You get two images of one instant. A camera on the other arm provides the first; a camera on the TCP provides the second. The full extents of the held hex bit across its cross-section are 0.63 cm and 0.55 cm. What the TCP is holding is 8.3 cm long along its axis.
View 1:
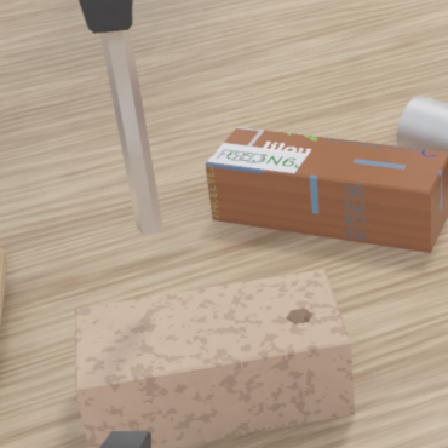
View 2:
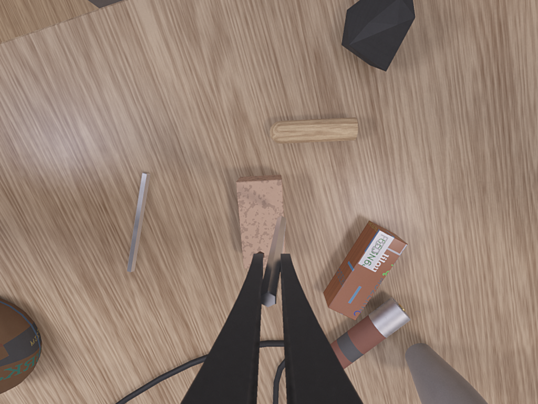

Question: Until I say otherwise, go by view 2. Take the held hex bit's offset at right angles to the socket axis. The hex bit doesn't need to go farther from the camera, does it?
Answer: Yes, it does.
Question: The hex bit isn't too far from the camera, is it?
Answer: No, it isn't.
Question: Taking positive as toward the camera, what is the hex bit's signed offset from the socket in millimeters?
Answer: +34 mm
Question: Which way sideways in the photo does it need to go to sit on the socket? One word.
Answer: left
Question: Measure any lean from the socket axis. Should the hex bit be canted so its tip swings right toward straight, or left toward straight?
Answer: Left
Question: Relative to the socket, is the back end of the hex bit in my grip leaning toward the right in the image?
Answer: No
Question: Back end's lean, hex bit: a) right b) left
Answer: b
